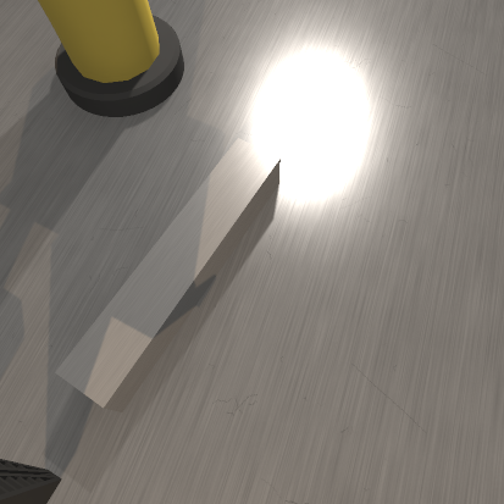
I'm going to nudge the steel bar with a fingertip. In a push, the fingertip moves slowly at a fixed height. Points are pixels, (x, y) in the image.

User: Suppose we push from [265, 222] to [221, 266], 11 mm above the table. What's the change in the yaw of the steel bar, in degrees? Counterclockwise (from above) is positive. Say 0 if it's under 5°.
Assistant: 0
